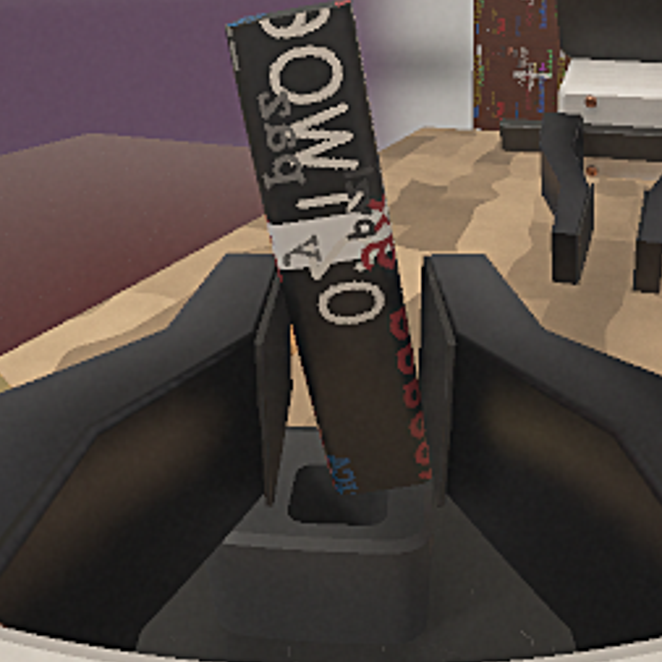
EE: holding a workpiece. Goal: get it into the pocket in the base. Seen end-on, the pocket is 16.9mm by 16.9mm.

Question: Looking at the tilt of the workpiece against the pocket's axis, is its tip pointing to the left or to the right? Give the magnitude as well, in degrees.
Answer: right, 10°
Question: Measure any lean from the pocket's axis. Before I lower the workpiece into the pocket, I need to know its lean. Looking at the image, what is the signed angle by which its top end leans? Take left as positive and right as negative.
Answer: 10°
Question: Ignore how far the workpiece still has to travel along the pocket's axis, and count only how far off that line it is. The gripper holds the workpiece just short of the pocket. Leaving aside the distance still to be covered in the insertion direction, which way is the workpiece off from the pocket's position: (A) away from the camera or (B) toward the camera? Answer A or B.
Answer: B
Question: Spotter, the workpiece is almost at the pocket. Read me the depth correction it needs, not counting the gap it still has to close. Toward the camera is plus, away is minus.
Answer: -8.8 mm
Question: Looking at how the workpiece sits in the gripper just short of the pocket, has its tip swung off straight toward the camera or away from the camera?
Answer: Its tip has swung 3° away from the camera.
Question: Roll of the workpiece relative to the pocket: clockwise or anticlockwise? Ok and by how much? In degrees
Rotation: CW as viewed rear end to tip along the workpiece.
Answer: anticlockwise, 3°
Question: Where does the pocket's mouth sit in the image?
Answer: (339, 493)
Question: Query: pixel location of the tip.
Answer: (382, 458)
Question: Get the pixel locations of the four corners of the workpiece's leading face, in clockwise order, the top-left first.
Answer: (335, 436), (425, 423), (435, 482), (333, 497)
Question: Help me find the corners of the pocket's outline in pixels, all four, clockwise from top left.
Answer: (297, 463), (388, 466), (387, 526), (284, 522)
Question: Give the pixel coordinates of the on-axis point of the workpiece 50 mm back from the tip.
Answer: (318, 152)
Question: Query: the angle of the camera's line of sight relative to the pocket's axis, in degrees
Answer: 50°
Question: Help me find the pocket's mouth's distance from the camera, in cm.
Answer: 12.8 cm
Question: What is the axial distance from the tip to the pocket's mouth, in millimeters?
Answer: 14.5 mm
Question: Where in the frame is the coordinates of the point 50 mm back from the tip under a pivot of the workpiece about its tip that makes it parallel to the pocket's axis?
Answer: (383, 142)
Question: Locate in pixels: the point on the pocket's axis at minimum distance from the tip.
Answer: (337, 428)
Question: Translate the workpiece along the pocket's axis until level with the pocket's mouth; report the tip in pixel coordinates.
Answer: (382, 525)
